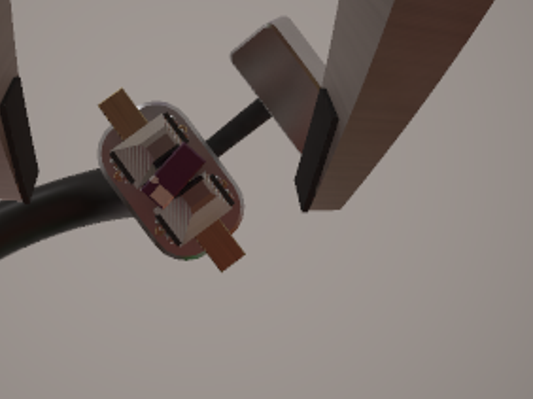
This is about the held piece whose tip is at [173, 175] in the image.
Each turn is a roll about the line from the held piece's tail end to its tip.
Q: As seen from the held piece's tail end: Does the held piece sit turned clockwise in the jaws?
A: yes
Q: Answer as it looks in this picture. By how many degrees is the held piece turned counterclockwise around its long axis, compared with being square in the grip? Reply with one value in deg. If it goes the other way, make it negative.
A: 12
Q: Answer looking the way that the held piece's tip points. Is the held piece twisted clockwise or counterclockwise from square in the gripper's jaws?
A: clockwise
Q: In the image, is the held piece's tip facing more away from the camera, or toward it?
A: toward
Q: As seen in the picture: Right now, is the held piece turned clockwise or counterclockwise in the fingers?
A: counterclockwise
